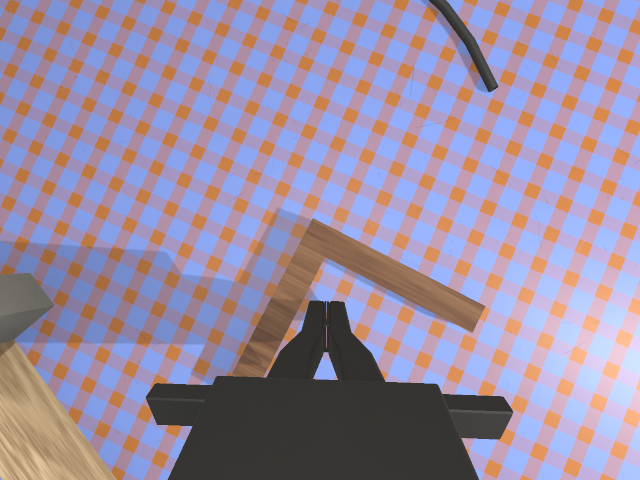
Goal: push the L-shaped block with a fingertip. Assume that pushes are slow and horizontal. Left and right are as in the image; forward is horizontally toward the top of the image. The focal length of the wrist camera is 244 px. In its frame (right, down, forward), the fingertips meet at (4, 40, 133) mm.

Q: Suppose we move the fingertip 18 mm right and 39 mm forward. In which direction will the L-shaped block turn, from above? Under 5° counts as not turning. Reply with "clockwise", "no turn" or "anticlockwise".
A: no turn

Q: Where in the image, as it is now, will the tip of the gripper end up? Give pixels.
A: (358, 241)

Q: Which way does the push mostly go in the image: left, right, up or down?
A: up

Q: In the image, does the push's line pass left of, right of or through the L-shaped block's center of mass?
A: Through it

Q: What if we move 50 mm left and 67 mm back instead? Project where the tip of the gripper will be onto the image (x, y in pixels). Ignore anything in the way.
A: (233, 438)

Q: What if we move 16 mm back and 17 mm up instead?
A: (326, 357)

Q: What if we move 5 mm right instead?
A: (334, 313)
